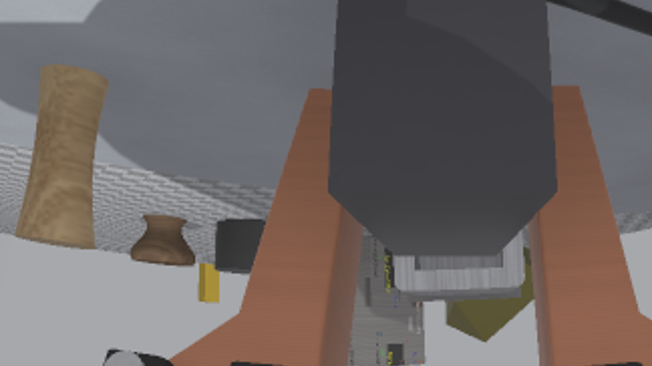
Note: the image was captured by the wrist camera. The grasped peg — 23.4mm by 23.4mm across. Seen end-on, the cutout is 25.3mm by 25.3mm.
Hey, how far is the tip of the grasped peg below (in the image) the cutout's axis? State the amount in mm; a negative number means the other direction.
0.3
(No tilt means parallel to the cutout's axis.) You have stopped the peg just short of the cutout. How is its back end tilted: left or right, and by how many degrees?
Right, 2°
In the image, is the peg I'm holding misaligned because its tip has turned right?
No
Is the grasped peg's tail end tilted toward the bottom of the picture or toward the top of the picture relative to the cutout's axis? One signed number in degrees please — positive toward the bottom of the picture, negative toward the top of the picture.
1
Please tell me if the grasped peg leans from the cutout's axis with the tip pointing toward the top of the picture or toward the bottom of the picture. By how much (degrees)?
1° up
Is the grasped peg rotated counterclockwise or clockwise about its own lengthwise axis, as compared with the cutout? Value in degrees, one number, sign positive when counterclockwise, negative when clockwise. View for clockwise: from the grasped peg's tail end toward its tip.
-1
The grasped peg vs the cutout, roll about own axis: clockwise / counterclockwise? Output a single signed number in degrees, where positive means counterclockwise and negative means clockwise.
-1
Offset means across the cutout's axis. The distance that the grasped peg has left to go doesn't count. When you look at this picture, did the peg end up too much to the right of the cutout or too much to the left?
left
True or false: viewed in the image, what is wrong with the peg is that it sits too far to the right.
False
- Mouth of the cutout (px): (457, 226)
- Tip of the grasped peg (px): (445, 208)
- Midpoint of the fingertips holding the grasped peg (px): (445, 126)
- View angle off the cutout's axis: 7°
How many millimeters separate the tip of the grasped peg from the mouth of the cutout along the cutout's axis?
Can't tell exactly when looking along the axis: roughly 24 to 47 mm. A look from the side would help.
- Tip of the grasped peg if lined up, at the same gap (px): (452, 206)
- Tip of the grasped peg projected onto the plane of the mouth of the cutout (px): (451, 227)
